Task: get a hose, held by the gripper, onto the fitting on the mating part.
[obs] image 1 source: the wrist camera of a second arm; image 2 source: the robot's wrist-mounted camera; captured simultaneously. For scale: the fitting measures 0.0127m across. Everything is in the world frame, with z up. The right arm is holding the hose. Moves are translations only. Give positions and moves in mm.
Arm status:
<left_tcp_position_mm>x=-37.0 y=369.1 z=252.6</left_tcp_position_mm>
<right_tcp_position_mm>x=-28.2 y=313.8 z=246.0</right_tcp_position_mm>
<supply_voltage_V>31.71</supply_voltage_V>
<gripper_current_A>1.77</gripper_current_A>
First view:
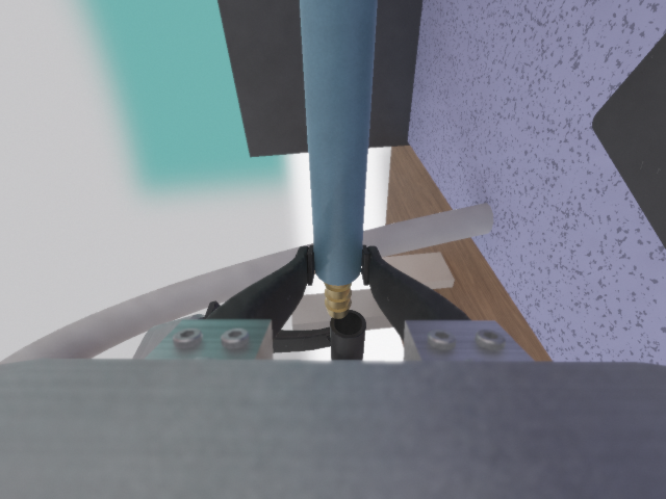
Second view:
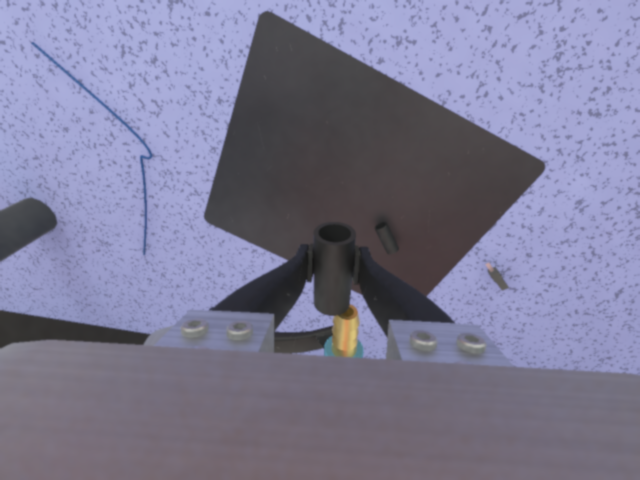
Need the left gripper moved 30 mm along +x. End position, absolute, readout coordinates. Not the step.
x=-7.0 y=369.1 z=252.6
